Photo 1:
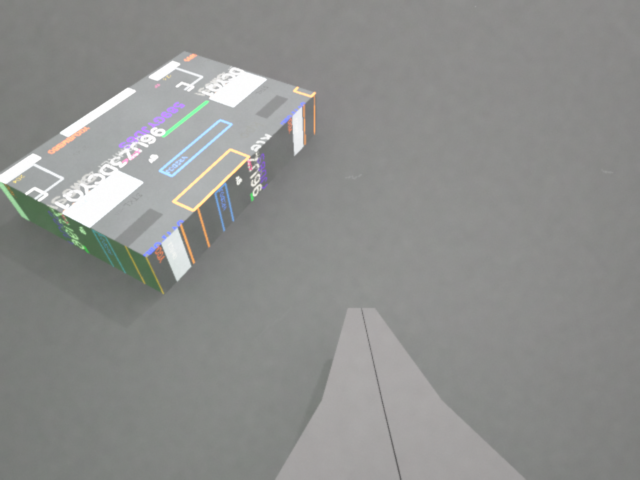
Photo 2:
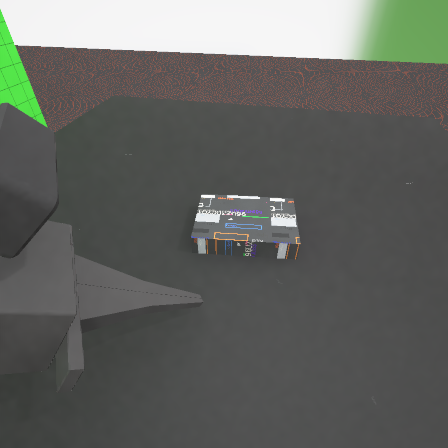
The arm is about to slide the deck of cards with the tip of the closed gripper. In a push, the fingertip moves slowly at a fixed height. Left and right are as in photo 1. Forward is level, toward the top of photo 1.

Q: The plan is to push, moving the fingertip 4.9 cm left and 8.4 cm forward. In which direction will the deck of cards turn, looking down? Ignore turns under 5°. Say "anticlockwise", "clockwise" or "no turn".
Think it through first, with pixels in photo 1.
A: The push goes from (360, 314) to (216, 120).
In photo 1, it goes mostly up.
The center of mass is at (176, 151). Projected to the push's height, it's at (174, 147).
The push's line passes right of the center of mass.
Pushing up, right of the center of mass, turns it counterclockwise.
Answer: anticlockwise

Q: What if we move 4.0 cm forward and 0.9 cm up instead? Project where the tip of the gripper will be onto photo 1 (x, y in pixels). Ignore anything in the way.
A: (355, 181)
